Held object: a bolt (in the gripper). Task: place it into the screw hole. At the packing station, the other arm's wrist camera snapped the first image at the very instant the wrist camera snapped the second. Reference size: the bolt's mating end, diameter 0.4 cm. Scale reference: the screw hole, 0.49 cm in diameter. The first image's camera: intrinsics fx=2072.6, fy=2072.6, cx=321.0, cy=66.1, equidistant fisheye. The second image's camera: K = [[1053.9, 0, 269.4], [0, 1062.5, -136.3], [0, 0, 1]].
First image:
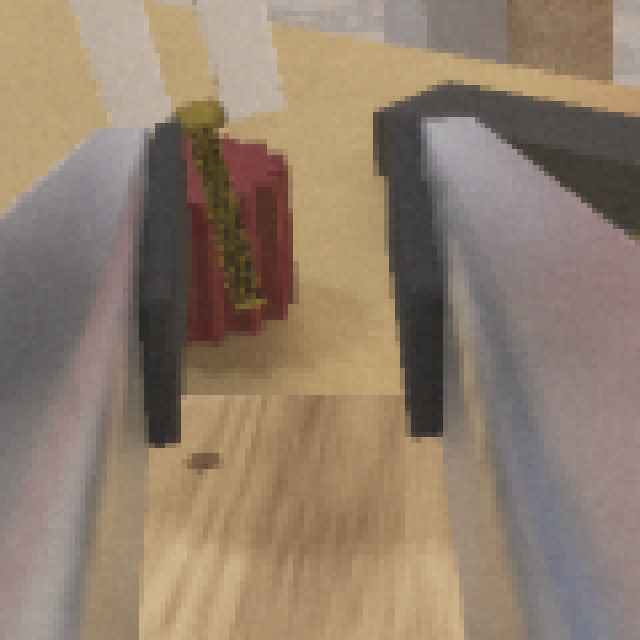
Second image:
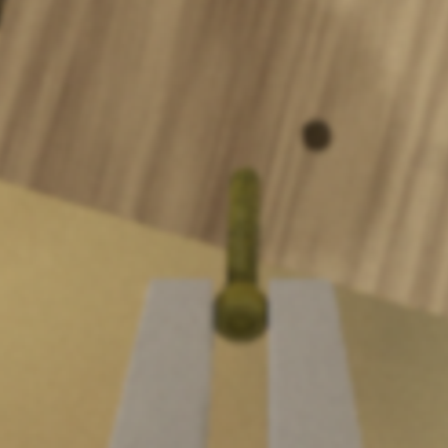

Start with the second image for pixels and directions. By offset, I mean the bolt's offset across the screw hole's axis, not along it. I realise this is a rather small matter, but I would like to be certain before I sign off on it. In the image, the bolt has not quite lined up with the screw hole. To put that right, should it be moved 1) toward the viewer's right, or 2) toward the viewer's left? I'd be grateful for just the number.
1

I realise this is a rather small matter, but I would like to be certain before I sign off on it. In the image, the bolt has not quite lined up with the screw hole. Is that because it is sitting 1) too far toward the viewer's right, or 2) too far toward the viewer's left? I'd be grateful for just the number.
2

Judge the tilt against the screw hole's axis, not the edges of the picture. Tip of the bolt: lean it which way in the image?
Right

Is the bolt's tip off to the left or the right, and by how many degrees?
The left, 8°

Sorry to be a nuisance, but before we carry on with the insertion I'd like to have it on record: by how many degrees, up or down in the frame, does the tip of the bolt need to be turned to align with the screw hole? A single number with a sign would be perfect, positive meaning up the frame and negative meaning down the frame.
-31°

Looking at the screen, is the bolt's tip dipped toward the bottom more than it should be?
No

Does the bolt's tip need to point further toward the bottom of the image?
Yes

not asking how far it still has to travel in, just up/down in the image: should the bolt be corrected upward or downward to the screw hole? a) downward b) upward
b

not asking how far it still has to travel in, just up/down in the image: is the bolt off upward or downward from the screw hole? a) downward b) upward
a
